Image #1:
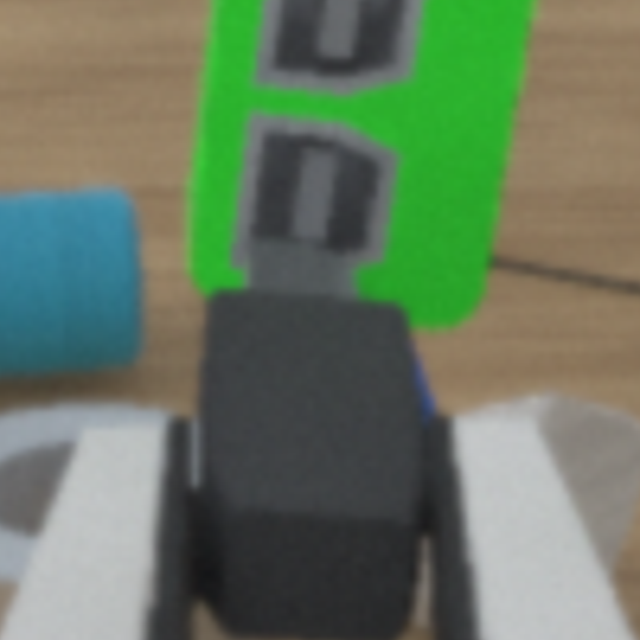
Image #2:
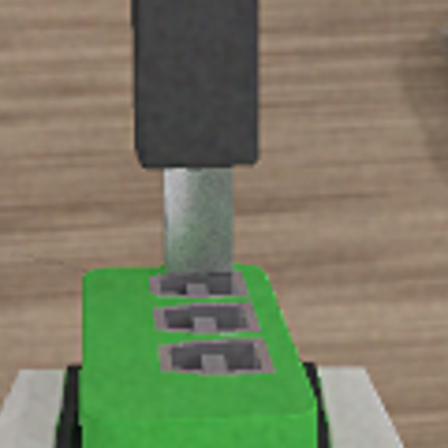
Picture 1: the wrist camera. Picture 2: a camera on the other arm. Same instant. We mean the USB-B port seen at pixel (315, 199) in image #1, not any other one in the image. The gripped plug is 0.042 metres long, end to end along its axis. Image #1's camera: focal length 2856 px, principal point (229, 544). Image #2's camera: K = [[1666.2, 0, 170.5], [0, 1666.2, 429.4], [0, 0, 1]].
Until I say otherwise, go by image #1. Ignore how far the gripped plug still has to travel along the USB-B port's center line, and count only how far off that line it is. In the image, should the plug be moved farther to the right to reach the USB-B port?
Yes
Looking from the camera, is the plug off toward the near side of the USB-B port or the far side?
Far side
